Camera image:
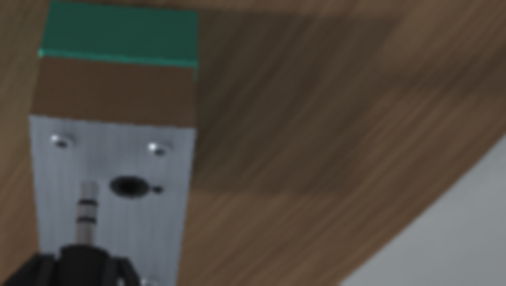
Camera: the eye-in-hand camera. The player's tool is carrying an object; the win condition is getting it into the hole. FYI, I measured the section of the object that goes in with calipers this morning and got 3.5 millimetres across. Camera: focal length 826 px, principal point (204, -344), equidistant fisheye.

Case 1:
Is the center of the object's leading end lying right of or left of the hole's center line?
Left
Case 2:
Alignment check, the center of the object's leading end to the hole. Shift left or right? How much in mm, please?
Right, 7 mm
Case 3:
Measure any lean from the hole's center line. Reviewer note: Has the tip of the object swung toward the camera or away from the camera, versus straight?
The tip has swung 11° toward the camera.
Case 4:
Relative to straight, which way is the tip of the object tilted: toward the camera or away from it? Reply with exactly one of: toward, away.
toward
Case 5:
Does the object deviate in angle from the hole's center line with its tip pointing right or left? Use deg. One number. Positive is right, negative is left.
-1
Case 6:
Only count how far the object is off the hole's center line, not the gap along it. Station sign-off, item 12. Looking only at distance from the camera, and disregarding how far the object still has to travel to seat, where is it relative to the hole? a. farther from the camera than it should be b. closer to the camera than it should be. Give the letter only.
b
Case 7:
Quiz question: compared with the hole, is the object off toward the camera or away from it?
Toward it
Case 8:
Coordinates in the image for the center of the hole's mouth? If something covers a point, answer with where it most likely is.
(130, 187)
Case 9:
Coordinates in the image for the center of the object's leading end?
(90, 182)
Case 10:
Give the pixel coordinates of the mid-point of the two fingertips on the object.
(82, 264)
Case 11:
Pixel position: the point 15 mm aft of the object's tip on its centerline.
(83, 258)
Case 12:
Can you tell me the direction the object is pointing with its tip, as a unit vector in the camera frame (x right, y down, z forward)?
[-0.01, -0.46, 0.89]
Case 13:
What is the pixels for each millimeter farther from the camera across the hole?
3.1
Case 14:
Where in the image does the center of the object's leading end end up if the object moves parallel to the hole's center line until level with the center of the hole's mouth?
(90, 174)
